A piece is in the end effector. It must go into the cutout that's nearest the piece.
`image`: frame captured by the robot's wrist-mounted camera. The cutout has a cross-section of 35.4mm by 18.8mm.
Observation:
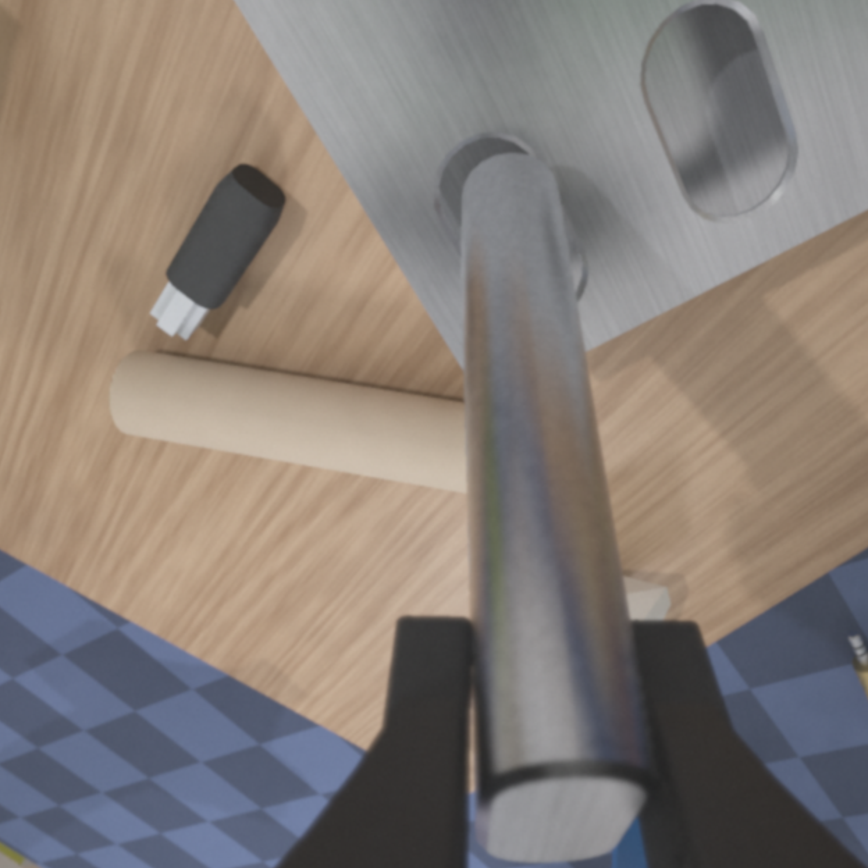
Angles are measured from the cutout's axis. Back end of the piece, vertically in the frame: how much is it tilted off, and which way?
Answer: 20°, down
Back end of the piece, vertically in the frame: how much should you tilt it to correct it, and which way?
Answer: 20°, up
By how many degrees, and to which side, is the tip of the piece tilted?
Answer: 2° to the left
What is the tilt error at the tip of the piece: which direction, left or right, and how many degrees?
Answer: Left, 2°
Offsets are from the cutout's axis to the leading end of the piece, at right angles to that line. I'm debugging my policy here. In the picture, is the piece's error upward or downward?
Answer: Upward
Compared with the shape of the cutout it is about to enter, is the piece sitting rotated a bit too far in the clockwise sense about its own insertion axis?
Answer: Yes
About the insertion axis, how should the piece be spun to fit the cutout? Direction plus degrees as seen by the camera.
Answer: CCW 30°
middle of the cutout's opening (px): (512, 235)
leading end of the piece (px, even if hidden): (507, 237)
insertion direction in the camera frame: [0.01, -0.53, 0.85]
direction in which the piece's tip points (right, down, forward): [-0.02, -0.79, 0.62]
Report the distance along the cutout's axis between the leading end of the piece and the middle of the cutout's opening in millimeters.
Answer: Hard to tell from nearly end-on: probably 1 to 17 mm. A look from the side would settle it.
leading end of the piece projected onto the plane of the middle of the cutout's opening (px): (505, 227)
